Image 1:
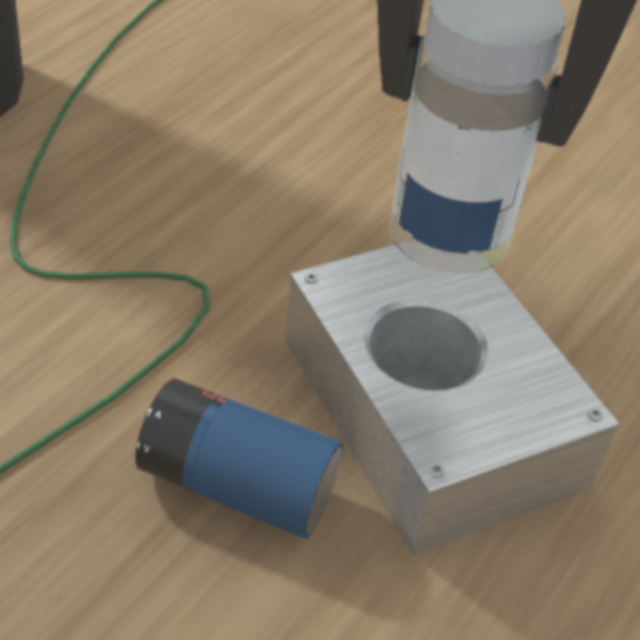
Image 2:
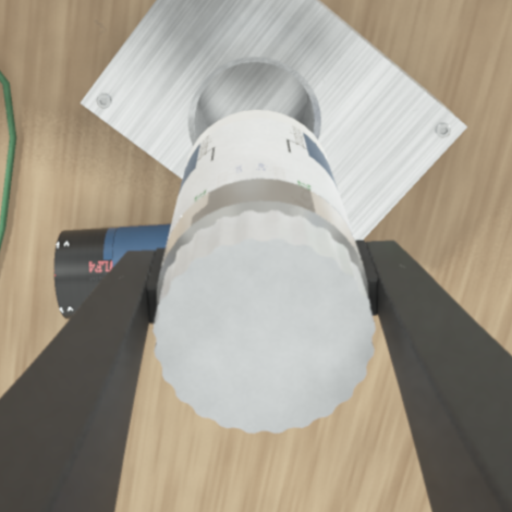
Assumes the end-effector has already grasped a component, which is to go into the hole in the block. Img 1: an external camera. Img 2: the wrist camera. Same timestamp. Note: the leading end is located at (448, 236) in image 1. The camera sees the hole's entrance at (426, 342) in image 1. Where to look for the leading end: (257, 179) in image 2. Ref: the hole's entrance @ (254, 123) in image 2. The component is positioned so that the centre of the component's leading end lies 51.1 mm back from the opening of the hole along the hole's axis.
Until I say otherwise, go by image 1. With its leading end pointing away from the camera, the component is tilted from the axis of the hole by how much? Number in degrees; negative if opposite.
0.0
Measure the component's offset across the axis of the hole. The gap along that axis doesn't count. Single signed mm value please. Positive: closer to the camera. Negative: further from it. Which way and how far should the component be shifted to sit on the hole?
-2
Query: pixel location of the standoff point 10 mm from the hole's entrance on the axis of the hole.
(430, 322)
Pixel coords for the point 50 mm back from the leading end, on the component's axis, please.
(476, 106)
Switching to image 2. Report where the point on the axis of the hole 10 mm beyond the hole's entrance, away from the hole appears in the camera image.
(254, 131)
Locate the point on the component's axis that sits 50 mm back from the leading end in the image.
(260, 259)
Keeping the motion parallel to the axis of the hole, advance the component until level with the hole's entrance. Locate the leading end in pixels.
(254, 128)
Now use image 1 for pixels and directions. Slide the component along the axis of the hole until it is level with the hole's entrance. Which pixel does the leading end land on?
(424, 345)
